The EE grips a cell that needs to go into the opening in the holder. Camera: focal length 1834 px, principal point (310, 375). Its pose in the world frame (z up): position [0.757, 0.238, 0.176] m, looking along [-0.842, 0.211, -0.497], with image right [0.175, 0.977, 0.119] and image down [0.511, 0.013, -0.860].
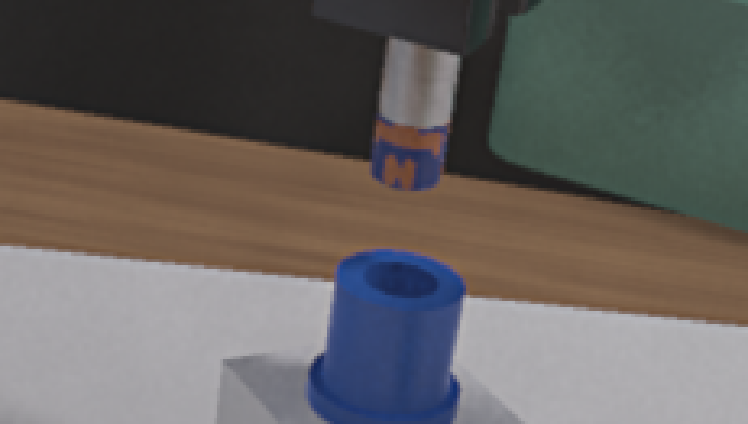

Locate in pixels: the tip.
(404, 177)
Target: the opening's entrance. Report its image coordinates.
(400, 279)
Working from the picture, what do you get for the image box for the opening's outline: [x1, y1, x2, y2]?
[363, 262, 438, 297]
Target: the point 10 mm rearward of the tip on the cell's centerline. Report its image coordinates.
(414, 115)
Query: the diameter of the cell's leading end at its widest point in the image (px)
68
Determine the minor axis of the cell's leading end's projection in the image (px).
27
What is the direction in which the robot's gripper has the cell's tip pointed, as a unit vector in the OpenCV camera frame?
[-0.11, 0.86, 0.50]
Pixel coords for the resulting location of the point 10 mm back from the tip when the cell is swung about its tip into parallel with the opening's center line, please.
(414, 115)
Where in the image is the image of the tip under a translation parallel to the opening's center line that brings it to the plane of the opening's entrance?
(392, 256)
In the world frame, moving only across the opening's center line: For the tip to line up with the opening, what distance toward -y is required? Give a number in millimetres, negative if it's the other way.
0.3
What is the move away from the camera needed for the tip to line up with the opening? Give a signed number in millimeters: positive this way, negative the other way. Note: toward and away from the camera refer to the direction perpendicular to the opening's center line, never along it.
-7.3
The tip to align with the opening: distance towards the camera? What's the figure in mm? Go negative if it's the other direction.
7.3
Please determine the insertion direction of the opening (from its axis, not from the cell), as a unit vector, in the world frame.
[0.00, 0.00, -1.00]
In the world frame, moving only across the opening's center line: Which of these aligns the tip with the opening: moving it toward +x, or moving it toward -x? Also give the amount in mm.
7.6 mm +x
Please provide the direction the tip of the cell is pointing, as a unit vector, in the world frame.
[0.00, 0.01, -1.00]
